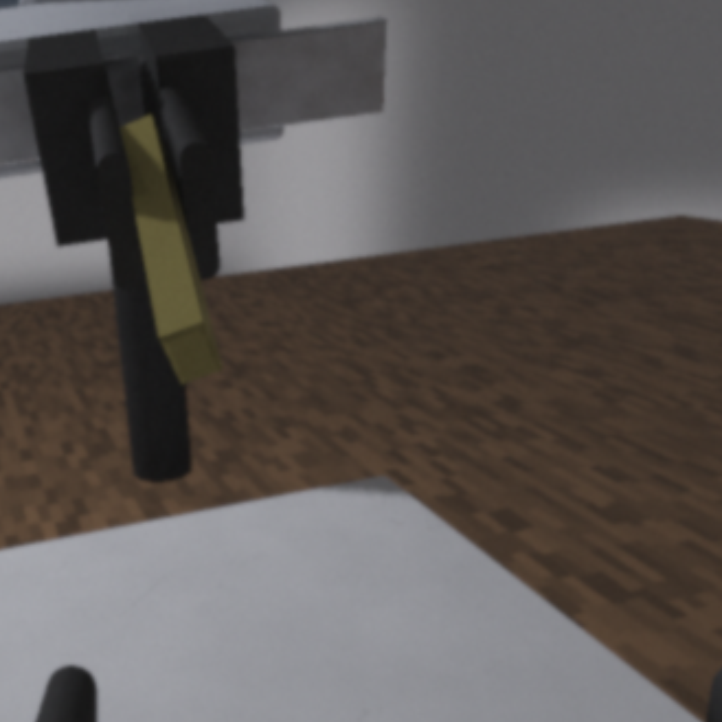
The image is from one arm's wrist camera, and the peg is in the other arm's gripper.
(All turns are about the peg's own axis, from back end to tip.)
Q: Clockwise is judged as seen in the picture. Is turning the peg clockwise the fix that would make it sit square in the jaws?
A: Yes
